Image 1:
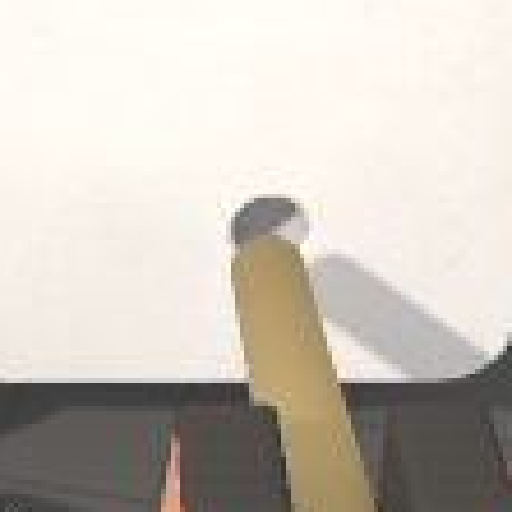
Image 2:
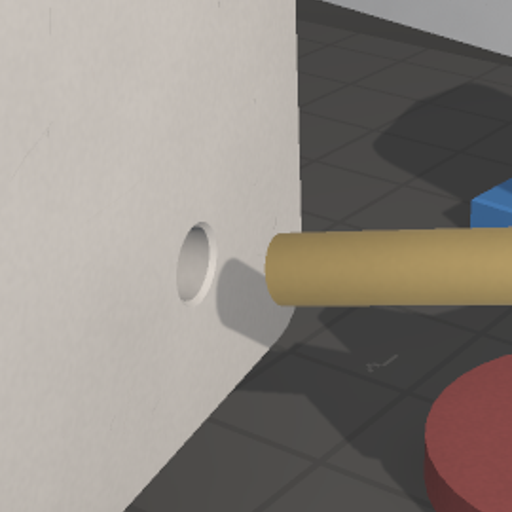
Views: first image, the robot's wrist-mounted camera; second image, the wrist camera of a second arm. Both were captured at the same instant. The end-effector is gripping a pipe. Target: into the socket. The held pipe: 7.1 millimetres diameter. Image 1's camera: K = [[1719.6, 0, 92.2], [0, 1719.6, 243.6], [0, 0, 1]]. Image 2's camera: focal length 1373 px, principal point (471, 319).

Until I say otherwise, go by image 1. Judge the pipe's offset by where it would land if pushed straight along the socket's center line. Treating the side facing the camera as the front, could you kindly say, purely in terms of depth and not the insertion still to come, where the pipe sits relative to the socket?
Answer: In front of it

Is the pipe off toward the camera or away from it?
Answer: toward

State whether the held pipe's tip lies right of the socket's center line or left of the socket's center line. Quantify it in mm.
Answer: Left, 0.9 mm

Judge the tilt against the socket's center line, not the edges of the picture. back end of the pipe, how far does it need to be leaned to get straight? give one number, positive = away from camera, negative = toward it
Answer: +11°

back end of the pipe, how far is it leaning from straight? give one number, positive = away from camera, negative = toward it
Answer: -11°

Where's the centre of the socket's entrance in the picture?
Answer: (270, 232)

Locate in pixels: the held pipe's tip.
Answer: (267, 270)

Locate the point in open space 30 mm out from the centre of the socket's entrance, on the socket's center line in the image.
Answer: (301, 414)

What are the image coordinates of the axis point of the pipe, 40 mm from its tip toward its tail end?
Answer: (312, 465)

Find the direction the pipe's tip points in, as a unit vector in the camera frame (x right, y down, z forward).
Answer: [0.01, -0.34, 0.94]

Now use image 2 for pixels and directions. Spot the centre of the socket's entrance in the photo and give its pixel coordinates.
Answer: (197, 264)

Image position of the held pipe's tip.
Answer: (282, 269)

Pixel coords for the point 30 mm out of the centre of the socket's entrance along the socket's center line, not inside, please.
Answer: (483, 315)

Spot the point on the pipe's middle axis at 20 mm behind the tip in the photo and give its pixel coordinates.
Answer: (475, 266)

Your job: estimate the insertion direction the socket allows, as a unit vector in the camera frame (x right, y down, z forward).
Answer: [-0.96, -0.17, 0.24]

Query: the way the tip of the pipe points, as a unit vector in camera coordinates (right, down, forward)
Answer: [-0.94, 0.00, 0.34]

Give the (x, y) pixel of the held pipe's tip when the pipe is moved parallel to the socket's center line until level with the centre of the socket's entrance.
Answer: (190, 253)

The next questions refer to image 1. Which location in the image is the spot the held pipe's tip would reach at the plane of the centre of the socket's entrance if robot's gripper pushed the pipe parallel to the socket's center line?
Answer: (259, 217)
